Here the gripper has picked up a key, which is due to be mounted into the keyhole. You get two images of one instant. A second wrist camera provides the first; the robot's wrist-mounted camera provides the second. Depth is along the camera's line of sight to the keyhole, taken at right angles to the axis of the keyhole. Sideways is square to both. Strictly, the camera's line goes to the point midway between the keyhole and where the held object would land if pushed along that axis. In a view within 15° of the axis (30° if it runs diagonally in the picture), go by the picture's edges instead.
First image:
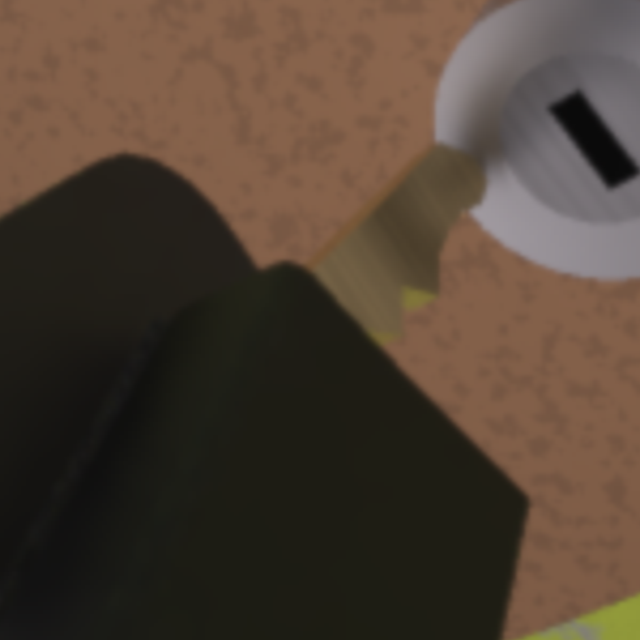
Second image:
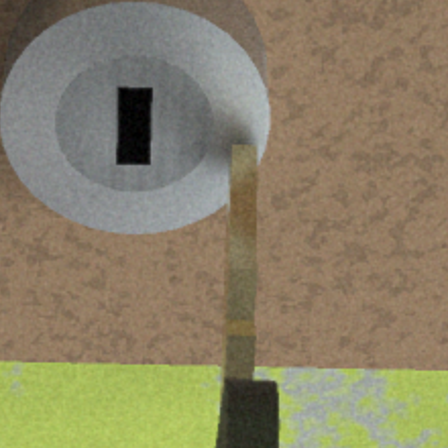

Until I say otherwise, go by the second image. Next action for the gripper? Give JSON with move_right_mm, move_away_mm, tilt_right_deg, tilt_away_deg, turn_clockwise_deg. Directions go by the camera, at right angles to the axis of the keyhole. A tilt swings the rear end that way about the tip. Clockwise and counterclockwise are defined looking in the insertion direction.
{"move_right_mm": -8.5, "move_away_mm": -2.5, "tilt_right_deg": 2, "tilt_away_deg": -7, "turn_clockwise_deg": -1}
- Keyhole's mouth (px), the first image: [594, 140]
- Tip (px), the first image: [468, 174]
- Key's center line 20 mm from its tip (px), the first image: [364, 294]
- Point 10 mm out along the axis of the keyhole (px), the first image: [567, 213]
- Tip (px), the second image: [243, 153]
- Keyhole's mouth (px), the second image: [134, 126]
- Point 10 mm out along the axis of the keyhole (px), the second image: [131, 208]
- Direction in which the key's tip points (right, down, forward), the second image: [0.07, -0.86, 0.50]
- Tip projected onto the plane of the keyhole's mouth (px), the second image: [243, 151]
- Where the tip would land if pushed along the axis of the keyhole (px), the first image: [469, 172]
